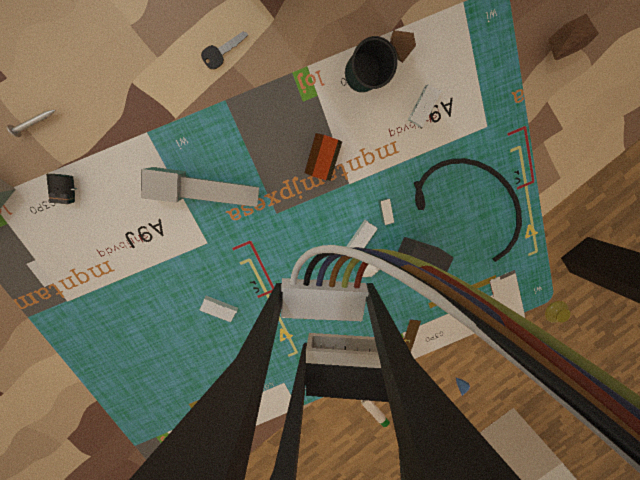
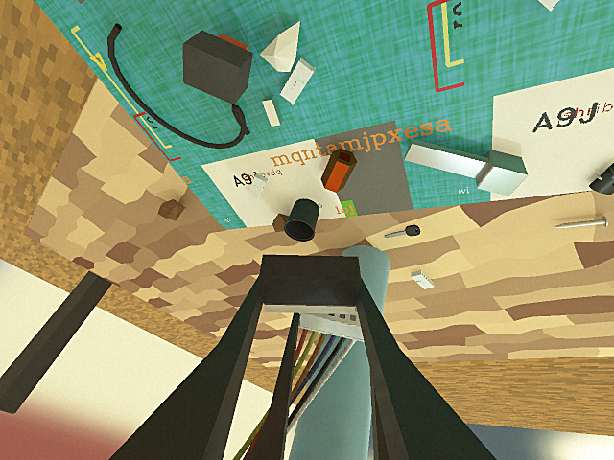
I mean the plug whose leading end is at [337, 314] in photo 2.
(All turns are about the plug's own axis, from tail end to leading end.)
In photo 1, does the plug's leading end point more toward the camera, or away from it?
away

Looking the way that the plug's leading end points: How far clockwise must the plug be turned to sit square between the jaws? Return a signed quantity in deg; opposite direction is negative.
+6
